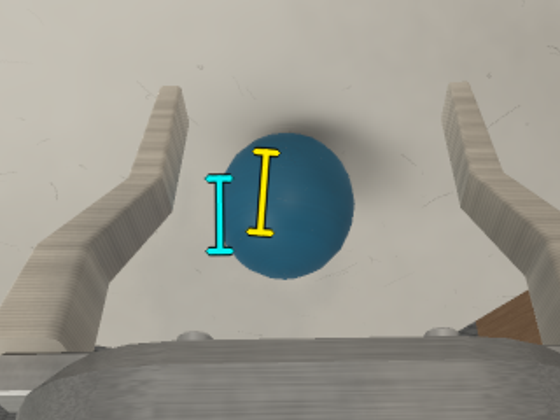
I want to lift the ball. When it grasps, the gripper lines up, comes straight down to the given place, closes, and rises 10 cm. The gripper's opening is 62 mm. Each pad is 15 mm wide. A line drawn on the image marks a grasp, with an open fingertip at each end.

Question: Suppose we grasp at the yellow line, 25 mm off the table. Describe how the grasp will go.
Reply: It's held firmly, and lifts cleanly.
